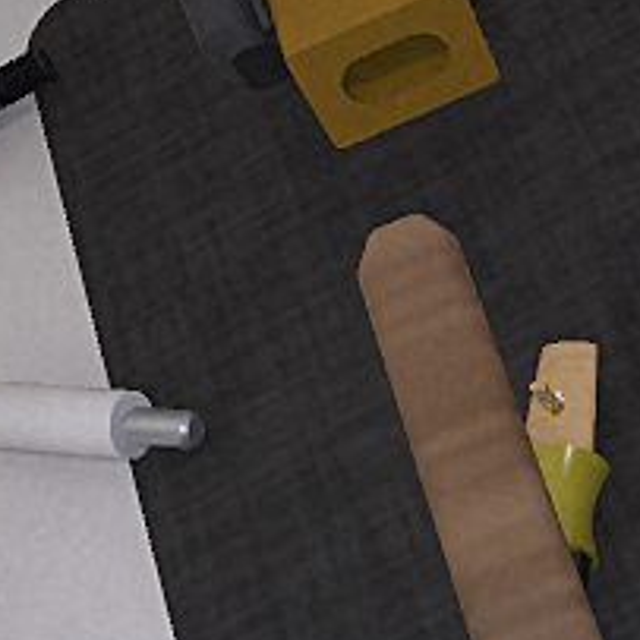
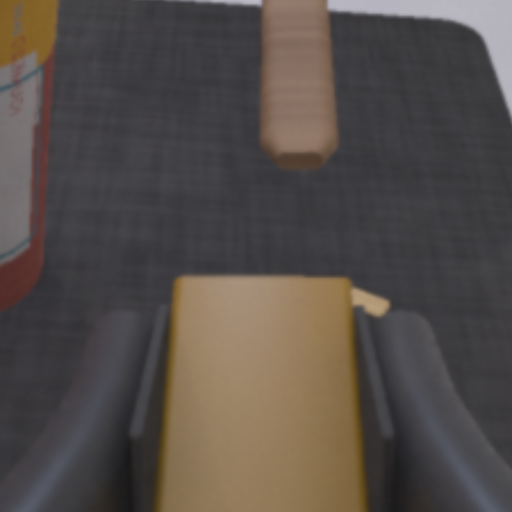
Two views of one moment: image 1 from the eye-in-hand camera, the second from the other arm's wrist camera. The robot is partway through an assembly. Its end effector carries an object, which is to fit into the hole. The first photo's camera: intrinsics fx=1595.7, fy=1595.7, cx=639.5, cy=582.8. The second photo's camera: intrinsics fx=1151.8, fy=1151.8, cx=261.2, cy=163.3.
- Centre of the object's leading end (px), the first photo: x=398, y=231
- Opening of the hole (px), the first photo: x=395, y=69
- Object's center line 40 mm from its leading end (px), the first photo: x=510, y=563
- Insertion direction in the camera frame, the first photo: [-0.31, -0.82, 0.48]
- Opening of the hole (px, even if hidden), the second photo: x=262, y=322
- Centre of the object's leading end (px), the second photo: x=299, y=161
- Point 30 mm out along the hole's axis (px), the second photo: x=264, y=162
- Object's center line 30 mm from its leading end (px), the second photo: x=295, y=38
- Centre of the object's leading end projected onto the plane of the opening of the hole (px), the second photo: x=304, y=297
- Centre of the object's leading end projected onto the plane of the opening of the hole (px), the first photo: x=341, y=60
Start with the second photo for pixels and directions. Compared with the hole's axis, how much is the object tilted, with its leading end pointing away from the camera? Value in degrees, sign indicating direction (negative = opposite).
0
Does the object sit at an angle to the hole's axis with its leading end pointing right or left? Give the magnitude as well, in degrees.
0 degrees
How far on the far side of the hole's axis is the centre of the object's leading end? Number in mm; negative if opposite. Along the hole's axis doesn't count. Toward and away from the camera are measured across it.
-4.0
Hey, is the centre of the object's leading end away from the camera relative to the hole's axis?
No
